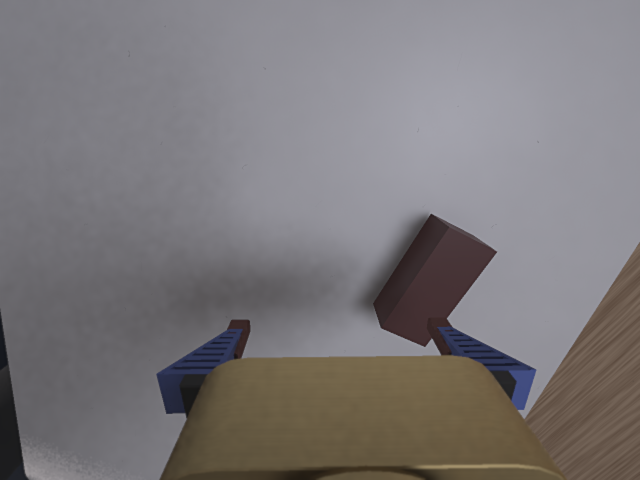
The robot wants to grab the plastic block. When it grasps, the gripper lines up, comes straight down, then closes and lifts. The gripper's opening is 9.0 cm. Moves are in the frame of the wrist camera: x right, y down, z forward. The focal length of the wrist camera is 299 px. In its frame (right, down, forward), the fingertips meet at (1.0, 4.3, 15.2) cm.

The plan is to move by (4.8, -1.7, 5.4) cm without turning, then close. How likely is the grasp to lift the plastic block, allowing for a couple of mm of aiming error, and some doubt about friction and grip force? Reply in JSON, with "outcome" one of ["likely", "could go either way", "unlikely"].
{"outcome": "likely"}

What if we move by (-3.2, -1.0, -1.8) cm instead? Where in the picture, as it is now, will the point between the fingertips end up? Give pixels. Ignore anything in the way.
(269, 312)

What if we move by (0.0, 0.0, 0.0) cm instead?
(338, 324)

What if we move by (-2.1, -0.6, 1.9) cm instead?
(300, 303)

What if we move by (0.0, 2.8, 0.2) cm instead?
(338, 377)
